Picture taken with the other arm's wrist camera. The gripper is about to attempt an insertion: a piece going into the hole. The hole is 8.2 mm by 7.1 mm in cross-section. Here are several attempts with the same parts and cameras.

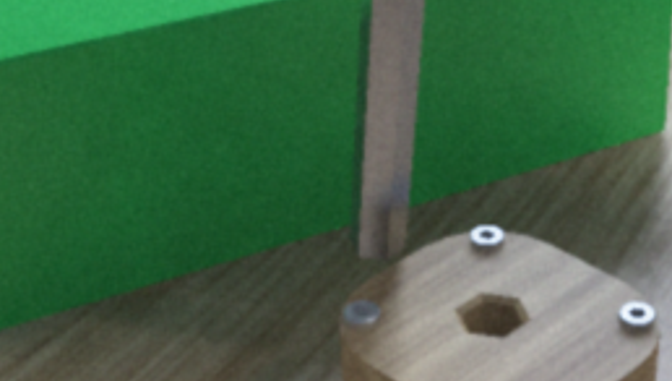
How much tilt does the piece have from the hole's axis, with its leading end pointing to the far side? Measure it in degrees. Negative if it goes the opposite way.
+5

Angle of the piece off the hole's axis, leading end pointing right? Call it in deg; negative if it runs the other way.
-5

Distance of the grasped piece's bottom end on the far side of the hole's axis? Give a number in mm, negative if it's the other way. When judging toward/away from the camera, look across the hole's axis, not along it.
+15.4
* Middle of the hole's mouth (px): (492, 315)
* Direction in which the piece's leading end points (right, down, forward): [-0.13, 0.79, 0.60]

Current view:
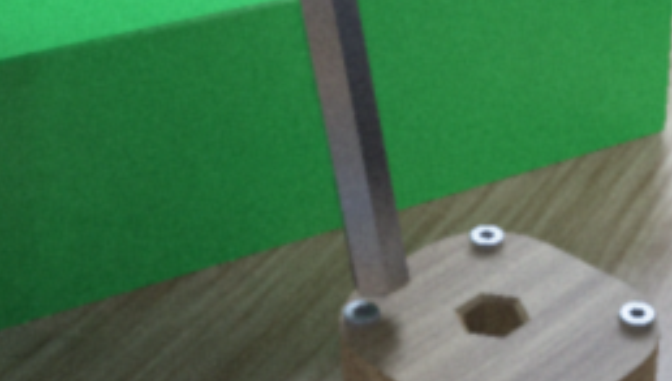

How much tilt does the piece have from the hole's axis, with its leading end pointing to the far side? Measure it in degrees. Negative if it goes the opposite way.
-13

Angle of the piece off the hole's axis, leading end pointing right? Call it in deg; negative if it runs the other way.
+8

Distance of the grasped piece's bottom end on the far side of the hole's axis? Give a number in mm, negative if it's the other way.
+1.7
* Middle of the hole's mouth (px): (492, 315)
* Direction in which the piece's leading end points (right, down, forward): [0.13, 0.93, 0.35]

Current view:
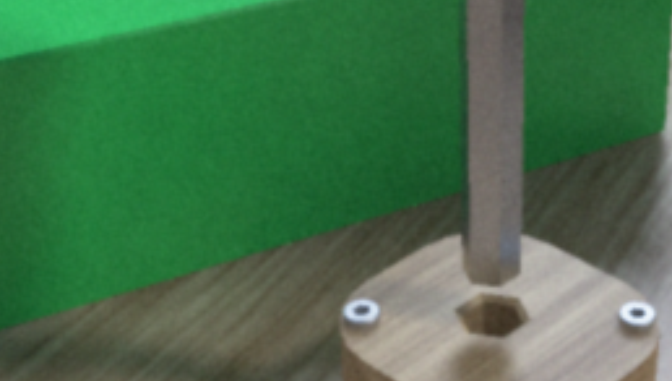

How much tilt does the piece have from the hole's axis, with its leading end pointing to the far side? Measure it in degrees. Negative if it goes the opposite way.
0

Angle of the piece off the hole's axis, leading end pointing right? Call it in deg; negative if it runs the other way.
0

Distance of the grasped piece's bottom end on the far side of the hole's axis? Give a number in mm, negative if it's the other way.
+0.1
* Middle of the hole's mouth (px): (492, 315)
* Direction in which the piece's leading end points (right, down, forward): [-0.03, 0.84, 0.54]

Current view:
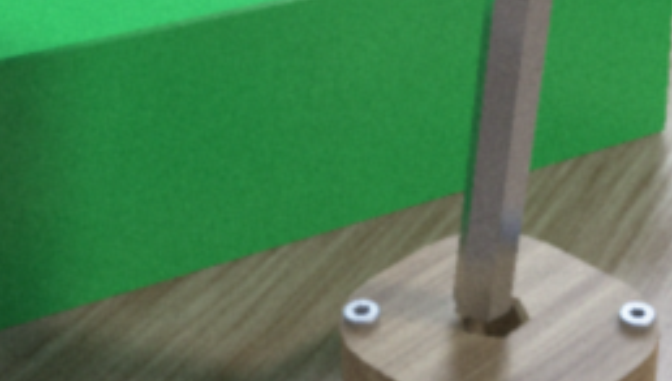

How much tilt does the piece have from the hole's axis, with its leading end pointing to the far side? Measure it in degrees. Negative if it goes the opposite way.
+3

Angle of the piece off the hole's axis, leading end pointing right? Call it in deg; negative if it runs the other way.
-6

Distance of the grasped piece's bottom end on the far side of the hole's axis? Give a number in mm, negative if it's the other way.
-0.1
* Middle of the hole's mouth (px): (492, 315)
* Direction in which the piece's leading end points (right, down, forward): [-0.13, 0.81, 0.57]

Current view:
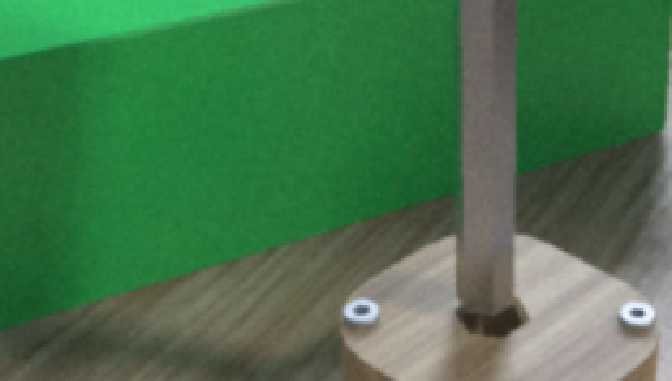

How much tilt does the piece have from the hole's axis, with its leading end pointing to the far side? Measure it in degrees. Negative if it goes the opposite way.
-2

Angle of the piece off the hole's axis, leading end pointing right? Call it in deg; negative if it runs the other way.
0

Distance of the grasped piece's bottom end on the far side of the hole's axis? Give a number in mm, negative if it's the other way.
+1.6
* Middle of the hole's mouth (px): (492, 315)
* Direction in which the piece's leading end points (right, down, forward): [-0.03, 0.86, 0.51]

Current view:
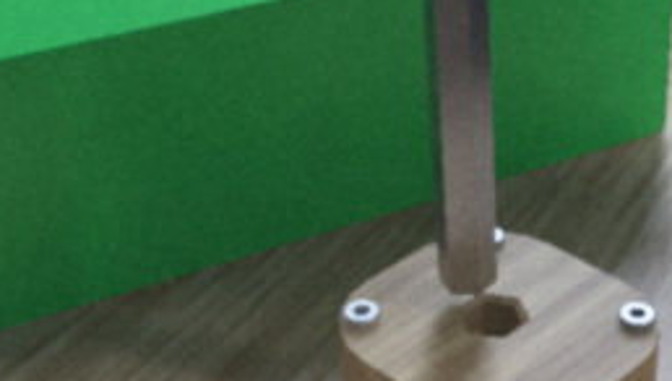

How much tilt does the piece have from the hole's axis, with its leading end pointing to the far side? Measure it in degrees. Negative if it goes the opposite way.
0

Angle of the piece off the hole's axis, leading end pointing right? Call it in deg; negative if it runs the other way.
+2

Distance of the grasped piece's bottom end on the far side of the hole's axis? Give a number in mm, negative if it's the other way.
+3.1
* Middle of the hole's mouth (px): (492, 315)
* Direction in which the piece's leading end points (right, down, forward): [0.00, 0.84, 0.54]
